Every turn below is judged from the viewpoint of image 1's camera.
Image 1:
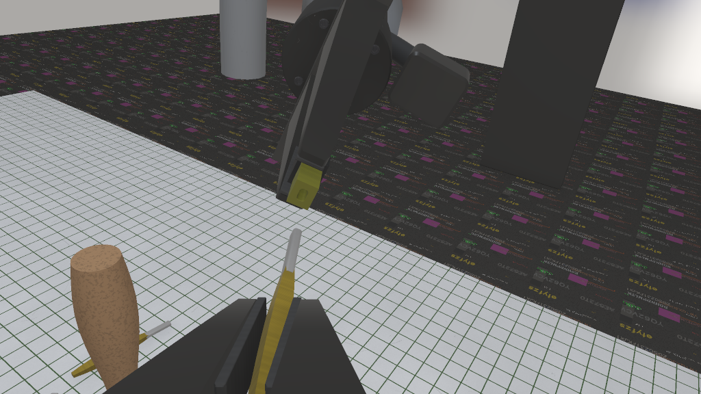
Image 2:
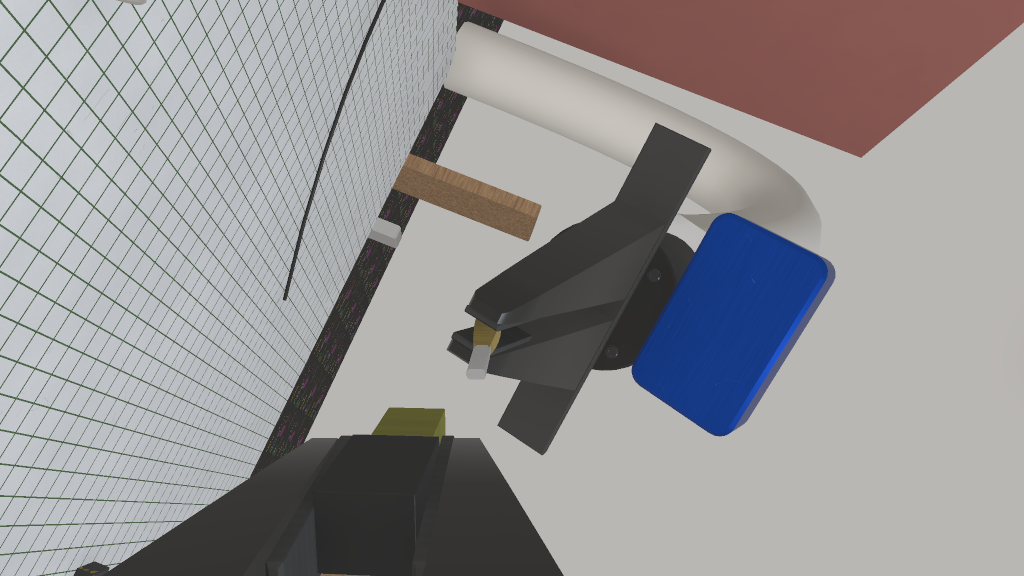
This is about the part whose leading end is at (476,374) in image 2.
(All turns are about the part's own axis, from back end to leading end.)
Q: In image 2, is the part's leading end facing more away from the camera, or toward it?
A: Toward

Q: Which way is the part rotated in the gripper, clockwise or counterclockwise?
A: Clockwise
